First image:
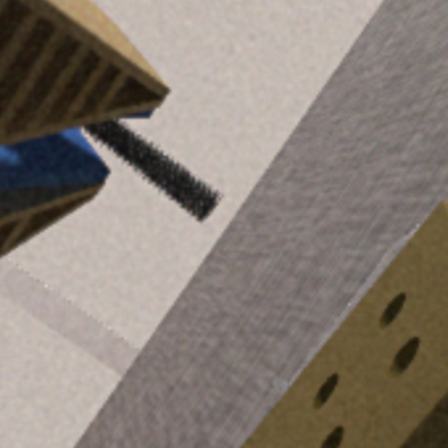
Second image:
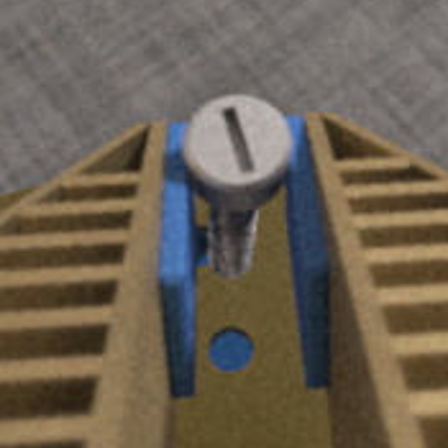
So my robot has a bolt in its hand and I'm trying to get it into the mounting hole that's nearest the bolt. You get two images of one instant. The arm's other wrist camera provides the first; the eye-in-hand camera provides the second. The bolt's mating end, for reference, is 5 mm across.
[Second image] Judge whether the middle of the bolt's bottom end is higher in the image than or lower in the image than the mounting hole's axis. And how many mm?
higher, 2 mm

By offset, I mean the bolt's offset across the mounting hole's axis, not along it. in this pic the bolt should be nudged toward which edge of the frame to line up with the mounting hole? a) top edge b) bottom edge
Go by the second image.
b

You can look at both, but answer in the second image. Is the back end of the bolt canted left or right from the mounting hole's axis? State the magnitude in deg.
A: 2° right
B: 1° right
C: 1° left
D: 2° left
A

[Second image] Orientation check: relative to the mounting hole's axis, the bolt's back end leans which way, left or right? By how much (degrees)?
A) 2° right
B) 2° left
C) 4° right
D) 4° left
A

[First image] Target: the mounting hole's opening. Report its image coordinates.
x=404, y=357

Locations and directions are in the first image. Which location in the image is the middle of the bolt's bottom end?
x=211, y=208

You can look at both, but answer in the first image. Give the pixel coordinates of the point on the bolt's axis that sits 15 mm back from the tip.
x=117, y=137

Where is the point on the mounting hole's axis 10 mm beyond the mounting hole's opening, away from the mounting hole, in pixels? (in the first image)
x=343, y=314

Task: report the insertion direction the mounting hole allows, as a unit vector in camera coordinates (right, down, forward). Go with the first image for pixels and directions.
[0.80, 0.59, 0.13]

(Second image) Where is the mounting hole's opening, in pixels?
x=230, y=348

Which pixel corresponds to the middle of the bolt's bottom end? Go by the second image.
x=230, y=259

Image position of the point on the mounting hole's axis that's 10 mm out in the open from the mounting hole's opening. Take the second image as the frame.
x=230, y=329

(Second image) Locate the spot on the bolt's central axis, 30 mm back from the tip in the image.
x=237, y=141

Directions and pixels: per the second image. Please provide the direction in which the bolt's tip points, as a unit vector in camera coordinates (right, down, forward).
[-0.07, 0.48, 0.87]

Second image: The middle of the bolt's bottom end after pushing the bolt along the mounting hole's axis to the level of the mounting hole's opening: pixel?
x=232, y=335

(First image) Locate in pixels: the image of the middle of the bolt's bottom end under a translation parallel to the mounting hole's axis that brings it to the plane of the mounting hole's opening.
x=405, y=347
